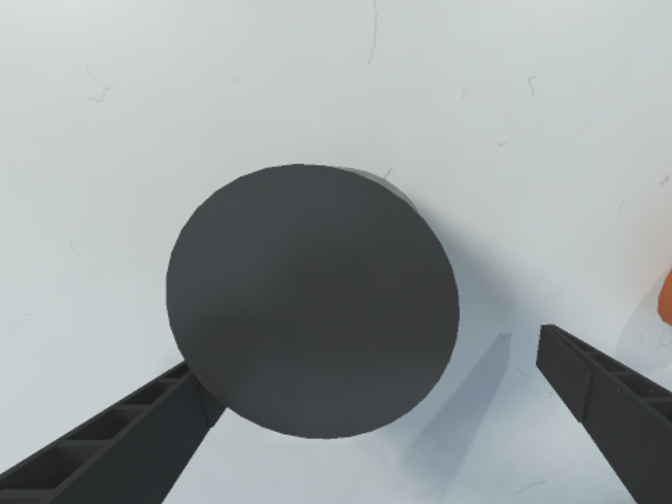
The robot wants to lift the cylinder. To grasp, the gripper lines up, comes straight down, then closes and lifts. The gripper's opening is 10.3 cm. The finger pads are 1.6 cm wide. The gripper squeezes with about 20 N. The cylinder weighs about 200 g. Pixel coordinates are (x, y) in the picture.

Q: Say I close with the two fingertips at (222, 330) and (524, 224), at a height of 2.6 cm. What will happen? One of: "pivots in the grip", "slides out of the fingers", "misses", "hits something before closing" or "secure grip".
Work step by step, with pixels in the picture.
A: Way in: clear.
The fingers overlap it by 3.2 cm from their tips.
Width at the pads: 6.9 cm
Once gripped, the pads press on it head-on.
Weight: about 200 g
Center of mass: (331, 286), 0.2 cm horizontally from the middle of where it's gripped
The pads can hold that.
Answer: secure grip
